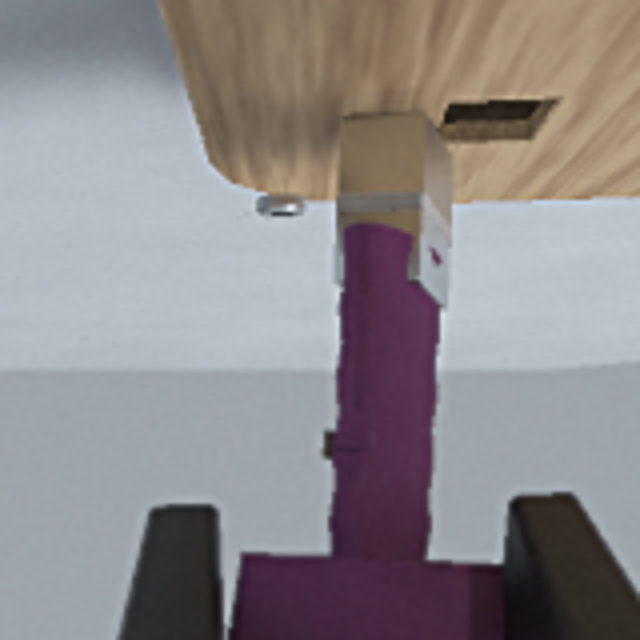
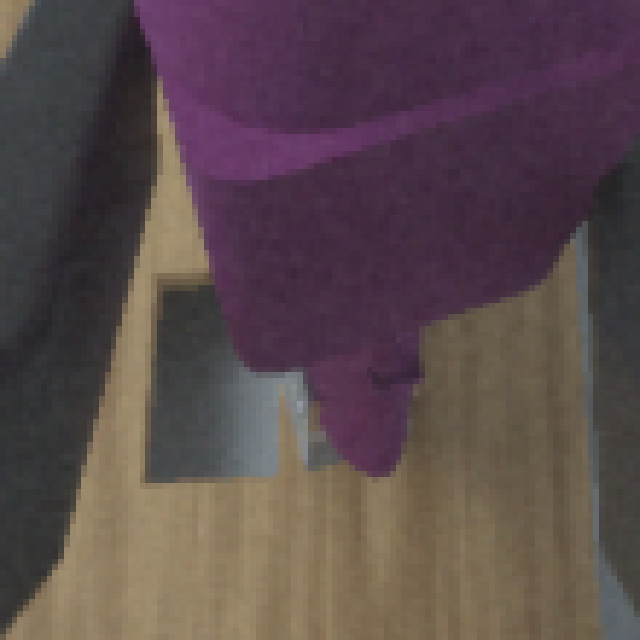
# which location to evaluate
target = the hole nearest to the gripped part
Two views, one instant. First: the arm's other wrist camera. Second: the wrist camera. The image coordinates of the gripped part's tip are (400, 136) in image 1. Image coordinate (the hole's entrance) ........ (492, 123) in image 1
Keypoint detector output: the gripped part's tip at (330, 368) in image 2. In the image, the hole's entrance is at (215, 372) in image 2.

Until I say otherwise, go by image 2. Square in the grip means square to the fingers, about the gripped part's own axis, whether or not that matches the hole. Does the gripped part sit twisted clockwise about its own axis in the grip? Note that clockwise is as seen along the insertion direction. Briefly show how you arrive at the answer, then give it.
Across its leading end, its midline runs from (282, 384) to (377, 352)
Square in the fingers, that would run from (280, 367) to (379, 369)
So it's rolled about 20° counterclockwise
Final answer: no

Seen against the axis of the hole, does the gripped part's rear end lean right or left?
right

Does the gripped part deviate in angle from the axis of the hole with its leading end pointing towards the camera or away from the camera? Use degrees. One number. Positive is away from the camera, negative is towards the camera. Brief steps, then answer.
Leading end at (330, 368)
30 mm back along its center line: (346, 137)
If it were straight, that would be at (297, 92)
The difference has a component of 51.7 px towards the camera
At about 19.23 px/mm, that's 51.7 / 19.23 = 2.7 mm
Its rear end leans asin(2.7 / 30) = 5° that way, so its leading end points away from the camera
Final answer: +5

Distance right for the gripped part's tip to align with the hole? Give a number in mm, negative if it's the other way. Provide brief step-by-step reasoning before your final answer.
Leading end at (330, 368), hole at (215, 372)
Gap along the axis ≈ 0.8 mm
Pushed straight in, it lands at (330, 374)
Its miss has a component of 113.9 px right
Scale that way ≈ 18.01 px/mm
Offset = 113.9 / 18.01 = 6.3 mm
Final answer: -6.3

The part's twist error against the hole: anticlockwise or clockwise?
The twist error is anticlockwise.

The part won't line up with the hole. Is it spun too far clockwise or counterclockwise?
It's spun 17° too far counterclockwise.

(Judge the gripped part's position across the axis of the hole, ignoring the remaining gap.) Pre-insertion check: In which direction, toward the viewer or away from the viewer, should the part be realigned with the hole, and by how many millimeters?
Away from the viewer, 1.6 mm

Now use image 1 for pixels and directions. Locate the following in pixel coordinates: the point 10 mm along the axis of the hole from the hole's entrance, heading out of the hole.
(494, 266)

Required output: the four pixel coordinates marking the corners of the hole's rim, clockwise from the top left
(450, 103), (560, 99), (528, 142), (432, 145)

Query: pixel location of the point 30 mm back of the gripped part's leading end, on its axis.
(380, 561)

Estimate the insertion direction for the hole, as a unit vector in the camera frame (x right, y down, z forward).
[-0.03, -1.00, -0.06]

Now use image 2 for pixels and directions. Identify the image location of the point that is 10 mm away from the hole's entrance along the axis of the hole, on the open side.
(199, 290)

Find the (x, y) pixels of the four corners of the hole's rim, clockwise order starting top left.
(157, 275), (282, 269), (277, 474), (143, 481)

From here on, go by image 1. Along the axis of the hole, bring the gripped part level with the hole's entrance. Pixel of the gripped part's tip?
(400, 125)
